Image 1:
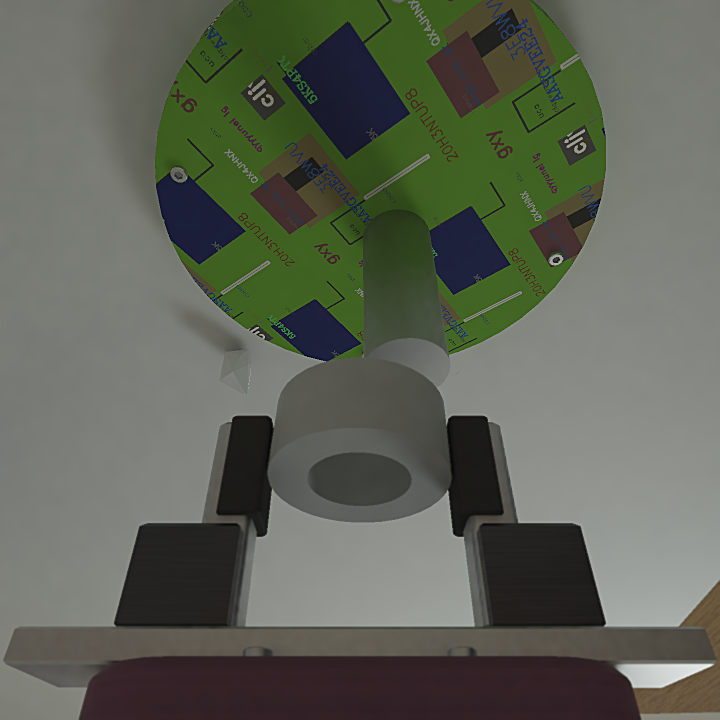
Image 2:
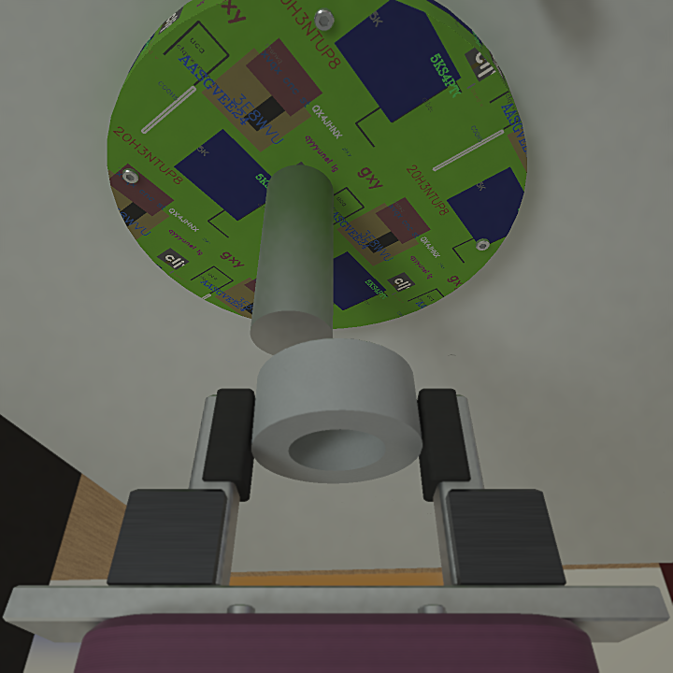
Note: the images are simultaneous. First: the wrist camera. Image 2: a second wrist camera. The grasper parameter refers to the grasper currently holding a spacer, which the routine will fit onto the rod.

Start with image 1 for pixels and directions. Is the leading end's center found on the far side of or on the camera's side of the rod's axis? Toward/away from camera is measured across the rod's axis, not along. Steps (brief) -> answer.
Image 1: leading end at (360, 412), rod at (406, 369)
Image 2: leading end at (335, 384), rod at (291, 336)
Let g be the gap along the axis, d the offset away from image 1's camera, and s the offset to the right in image 1
s ≈ -12.6 mm
In image 1 it looks 10.1 mm out along the axis: 0.73 g + 0.68 d + 0.04 s = 10.1
In image 2 it looks 12.3 mm out along the axis: 0.82 g - 0.57 d + 0.09 s = 12.3
Solving: g = 15.6 mm, d = -1.1 mm
Answer: Camera's side

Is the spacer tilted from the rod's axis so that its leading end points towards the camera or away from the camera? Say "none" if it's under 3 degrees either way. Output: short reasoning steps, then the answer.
If it were straight, the spacer would be seen about 51° from end-on
It's seen about 53° from end-on
Its tail end leans 53 - 51 = 2° away from the camera, so its leading end points towards the camera
Answer: none
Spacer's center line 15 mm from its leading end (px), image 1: (359, 463)
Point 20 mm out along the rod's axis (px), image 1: (411, 427)
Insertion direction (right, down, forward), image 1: [0.00, -0.72, 0.69]
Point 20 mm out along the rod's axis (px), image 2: (287, 397)
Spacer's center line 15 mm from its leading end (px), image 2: (336, 434)
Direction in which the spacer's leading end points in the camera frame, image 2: [-0.02, -0.80, 0.60]
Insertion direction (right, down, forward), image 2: [0.00, -0.82, 0.58]
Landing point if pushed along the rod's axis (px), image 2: (335, 337)
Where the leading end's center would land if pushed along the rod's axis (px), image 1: (360, 367)
